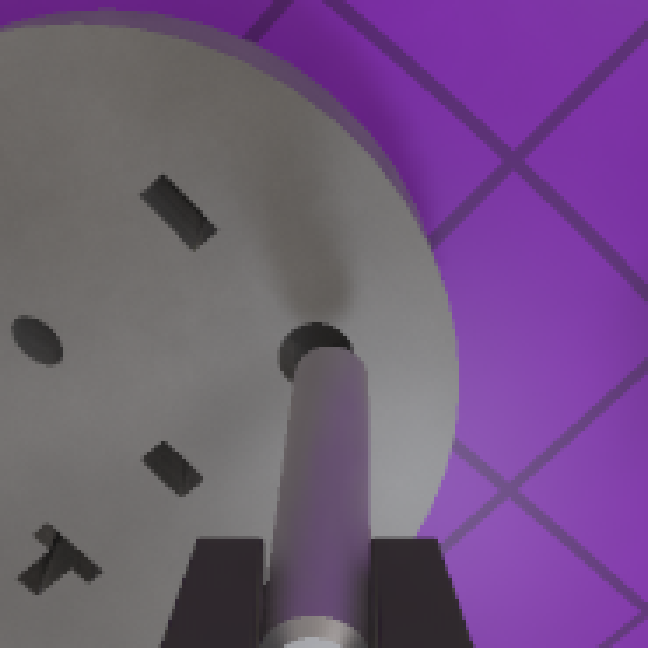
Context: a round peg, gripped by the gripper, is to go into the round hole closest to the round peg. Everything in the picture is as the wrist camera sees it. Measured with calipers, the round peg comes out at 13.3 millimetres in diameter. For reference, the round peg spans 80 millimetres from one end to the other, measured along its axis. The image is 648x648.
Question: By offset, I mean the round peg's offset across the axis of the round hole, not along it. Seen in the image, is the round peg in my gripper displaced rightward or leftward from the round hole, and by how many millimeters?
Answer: Rightward, 3 mm
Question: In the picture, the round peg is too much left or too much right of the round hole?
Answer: Too much right
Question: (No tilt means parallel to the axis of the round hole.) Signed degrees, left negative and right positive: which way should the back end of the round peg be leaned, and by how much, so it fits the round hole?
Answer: +2°
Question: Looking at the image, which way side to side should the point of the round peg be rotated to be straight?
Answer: Left
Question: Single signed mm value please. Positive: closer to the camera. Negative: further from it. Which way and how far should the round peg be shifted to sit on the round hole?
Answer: -3
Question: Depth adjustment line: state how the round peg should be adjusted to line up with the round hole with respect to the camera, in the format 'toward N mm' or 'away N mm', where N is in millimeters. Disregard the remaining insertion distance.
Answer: away 3 mm
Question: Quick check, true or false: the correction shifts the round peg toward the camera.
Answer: False
